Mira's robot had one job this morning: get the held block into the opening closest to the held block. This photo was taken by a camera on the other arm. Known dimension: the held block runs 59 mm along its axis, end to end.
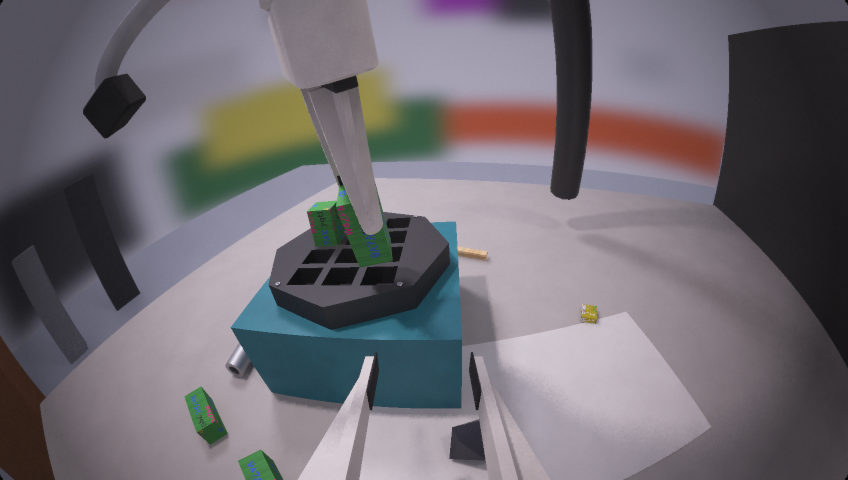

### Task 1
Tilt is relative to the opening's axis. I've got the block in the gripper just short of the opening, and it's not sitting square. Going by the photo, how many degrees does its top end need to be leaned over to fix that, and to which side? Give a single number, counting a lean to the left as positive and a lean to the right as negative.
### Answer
-6.2°

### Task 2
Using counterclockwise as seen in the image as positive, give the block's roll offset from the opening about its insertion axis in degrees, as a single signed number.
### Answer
10.6

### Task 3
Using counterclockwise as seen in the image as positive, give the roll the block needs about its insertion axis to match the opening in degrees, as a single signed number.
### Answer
-10.6

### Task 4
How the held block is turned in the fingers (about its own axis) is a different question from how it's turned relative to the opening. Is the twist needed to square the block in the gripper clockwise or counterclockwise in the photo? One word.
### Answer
counterclockwise

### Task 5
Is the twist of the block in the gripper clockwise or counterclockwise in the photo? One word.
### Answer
clockwise

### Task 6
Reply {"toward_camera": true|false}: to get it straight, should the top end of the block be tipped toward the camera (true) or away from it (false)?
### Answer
{"toward_camera": false}

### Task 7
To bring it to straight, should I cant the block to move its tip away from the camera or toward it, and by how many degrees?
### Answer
Tip toward the camera, 13.9°

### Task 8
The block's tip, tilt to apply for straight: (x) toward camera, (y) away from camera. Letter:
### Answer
x
